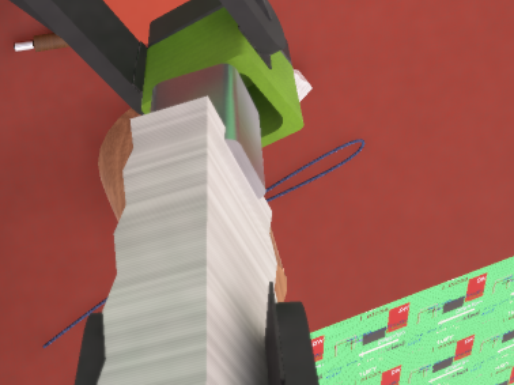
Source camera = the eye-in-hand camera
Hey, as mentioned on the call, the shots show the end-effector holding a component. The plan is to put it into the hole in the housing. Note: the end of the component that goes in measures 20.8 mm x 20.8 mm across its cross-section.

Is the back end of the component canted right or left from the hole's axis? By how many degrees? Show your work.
Tip at (206, 100)
50 mm back along its center line: (205, 312)
If it were straight, that would be at (211, 311)
The difference has a component of 6.1 px left
At about 5.85 px/mm, that's 6.1 / 5.85 = 1.0 mm
Its back end leans asin(1.0 / 50) = 1° that way, so its tip points right
So: left, 1°
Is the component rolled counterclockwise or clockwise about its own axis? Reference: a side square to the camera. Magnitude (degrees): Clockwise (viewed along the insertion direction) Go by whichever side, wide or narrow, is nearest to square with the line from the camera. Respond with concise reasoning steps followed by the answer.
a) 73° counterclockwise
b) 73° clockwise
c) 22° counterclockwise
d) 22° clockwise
Across its tip, its midline runs from (168, 112) to (245, 89)
Square to the camera, that would run from (165, 101) to (248, 100)
So it's rolled about 22° counterclockwise
So: c
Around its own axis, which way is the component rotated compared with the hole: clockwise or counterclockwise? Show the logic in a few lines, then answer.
Across its tip, its midline runs from (168, 112) to (245, 89)
Matched to the hole, that would run from (172, 117) to (241, 83)
So it's rolled about 12° clockwise
So: clockwise
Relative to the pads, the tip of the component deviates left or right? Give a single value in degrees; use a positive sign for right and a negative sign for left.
+1
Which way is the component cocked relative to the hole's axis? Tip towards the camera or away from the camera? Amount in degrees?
0°
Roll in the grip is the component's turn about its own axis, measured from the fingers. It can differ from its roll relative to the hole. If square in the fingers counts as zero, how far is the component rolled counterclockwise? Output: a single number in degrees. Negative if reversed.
+22
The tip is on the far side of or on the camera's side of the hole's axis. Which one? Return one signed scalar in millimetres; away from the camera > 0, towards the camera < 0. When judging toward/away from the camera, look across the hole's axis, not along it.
-6.9
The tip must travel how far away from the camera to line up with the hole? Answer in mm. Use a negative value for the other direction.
+6.9
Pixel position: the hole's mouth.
(224, 117)
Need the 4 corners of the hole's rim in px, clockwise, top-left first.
(156, 109), (240, 66), (289, 124), (210, 162)
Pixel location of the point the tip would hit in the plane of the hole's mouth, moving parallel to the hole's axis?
(206, 97)
